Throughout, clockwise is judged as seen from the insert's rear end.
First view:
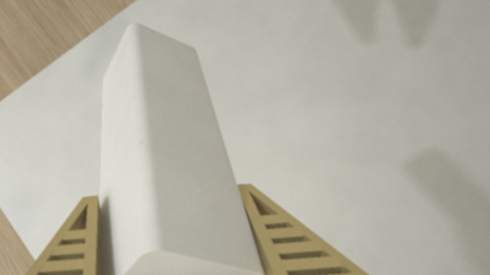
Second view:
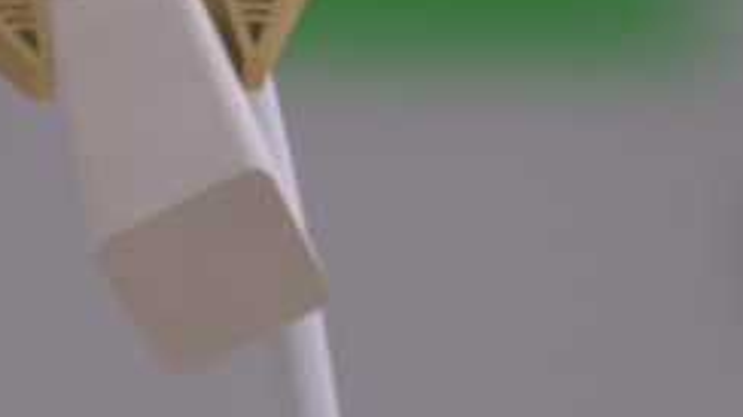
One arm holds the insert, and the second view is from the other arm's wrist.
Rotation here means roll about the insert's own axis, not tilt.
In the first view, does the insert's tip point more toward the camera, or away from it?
away

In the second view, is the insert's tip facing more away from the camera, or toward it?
toward

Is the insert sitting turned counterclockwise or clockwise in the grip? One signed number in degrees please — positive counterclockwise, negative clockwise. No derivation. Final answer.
-28

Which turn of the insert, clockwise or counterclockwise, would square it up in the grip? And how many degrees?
28 degrees counterclockwise
